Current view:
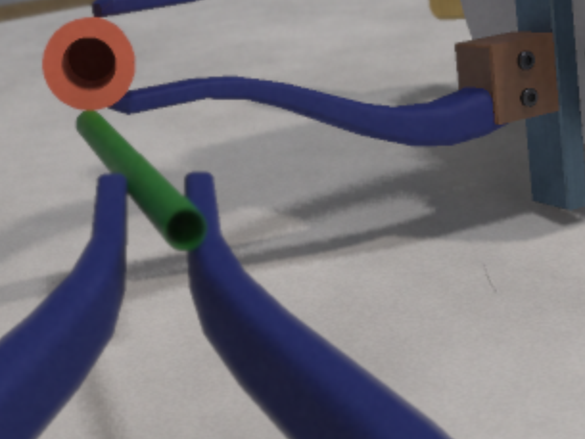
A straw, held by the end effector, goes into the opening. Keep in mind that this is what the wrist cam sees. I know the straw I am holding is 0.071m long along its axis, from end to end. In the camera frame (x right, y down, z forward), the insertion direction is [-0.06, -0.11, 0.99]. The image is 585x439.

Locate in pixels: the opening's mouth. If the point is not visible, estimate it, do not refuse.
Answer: (89, 64)
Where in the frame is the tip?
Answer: (89, 123)
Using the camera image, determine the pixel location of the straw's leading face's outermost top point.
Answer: (89, 109)
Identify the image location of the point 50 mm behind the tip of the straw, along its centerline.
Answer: (146, 186)
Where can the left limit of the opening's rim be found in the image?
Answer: (61, 64)
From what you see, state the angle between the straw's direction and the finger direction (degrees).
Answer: 16°
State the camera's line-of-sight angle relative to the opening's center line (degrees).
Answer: 3°
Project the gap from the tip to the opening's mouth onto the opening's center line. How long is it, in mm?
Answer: Hard to tell from nearly end-on: probably 0 to 8 mm. A look from the side would settle it.
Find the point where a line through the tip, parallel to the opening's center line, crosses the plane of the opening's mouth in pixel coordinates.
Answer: (89, 123)
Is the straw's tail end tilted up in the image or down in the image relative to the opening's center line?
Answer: Down
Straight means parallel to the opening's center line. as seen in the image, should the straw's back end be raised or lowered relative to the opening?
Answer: it should be raised.
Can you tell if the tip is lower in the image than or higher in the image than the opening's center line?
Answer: Lower
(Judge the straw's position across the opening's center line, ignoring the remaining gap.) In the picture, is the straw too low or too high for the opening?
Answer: It's too low in the picture.
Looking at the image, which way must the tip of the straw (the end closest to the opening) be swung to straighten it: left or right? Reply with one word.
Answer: right
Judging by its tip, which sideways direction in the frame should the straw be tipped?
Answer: Right
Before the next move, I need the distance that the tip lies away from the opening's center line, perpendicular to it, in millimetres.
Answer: 9.8 mm
